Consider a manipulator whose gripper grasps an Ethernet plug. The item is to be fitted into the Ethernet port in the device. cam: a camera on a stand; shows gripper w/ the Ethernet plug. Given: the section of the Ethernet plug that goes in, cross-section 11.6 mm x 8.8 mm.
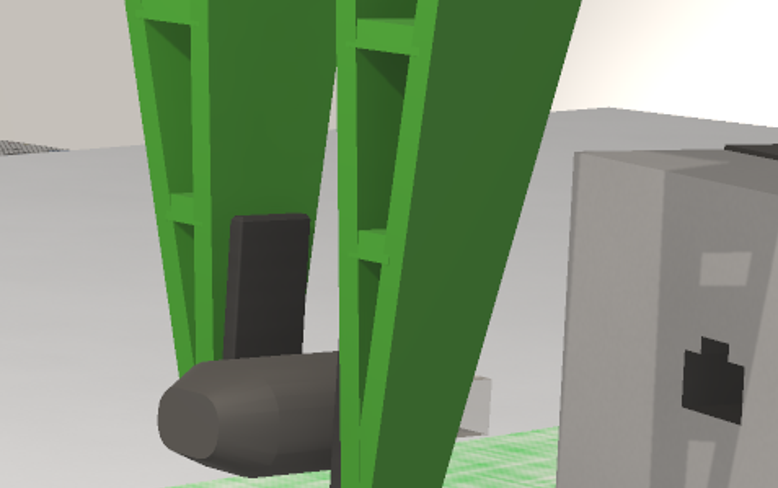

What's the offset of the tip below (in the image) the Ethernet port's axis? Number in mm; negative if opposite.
-0.2

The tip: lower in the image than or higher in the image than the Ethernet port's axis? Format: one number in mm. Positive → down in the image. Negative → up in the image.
-0.2

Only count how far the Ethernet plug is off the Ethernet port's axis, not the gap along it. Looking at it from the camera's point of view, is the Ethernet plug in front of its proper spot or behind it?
behind

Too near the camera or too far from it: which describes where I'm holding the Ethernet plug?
Too far from it.

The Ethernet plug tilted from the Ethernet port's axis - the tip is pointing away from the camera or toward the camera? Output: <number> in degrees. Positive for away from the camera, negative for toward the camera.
13

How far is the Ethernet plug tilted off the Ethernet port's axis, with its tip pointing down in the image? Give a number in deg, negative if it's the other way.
-2

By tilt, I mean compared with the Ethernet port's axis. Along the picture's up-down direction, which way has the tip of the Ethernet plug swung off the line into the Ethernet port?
Upward

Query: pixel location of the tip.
(456, 398)

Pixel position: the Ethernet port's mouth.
(712, 387)

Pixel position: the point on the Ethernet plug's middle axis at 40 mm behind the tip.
(200, 421)

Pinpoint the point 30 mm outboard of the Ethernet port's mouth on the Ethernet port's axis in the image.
(505, 397)

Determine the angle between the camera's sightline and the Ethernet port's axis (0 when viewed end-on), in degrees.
54 degrees

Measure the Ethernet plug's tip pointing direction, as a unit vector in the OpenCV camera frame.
[0.79, -0.01, 0.62]

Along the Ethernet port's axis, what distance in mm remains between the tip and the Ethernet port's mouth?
36.1 mm

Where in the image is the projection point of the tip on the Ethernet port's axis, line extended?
(461, 399)

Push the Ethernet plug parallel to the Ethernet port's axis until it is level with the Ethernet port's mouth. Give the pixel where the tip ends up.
(707, 385)

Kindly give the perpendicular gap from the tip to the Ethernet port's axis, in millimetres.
1.0 mm

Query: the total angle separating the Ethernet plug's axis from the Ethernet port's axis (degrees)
13 degrees
